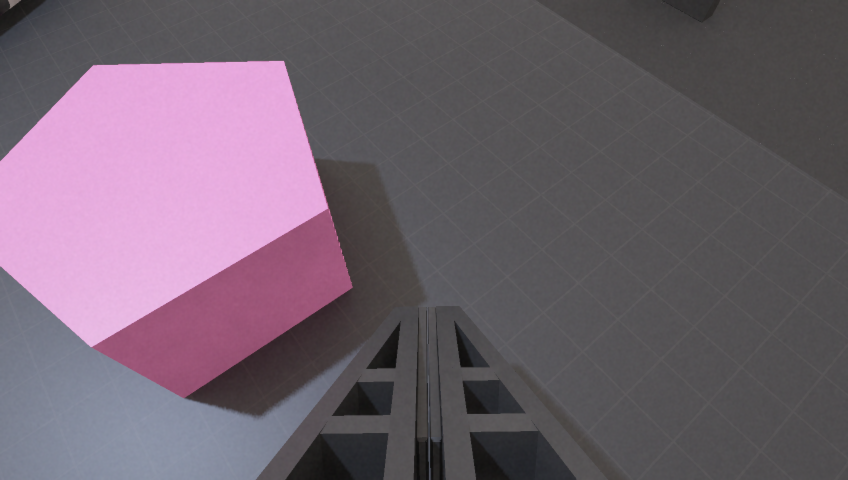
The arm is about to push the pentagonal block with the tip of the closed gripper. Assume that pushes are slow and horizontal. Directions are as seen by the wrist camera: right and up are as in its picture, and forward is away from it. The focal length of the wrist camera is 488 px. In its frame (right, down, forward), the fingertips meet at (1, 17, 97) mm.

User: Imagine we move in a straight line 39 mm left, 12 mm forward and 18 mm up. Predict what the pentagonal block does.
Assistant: It slides along with almost no turn.
